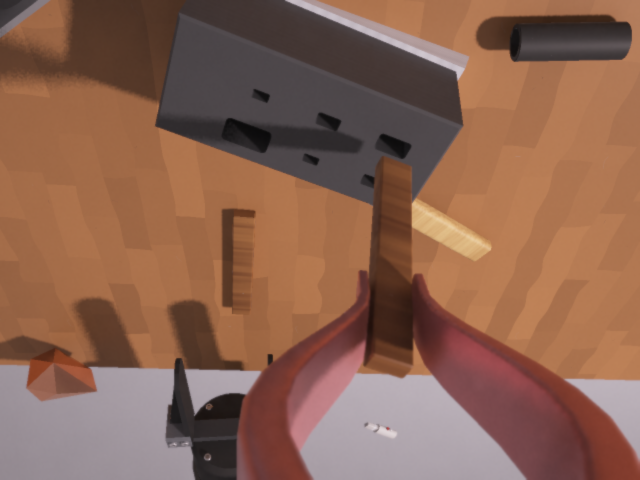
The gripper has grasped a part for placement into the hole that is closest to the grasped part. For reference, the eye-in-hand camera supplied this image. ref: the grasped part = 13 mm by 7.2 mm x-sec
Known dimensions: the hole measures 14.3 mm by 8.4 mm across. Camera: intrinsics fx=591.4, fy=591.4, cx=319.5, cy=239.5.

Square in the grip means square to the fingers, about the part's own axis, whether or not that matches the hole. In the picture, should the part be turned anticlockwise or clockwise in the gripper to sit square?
anticlockwise
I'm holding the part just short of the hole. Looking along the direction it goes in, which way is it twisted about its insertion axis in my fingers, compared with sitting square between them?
Clockwise
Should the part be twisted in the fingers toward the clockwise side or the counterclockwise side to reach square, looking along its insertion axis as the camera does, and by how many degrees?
the counterclockwise side, 18.8 degrees
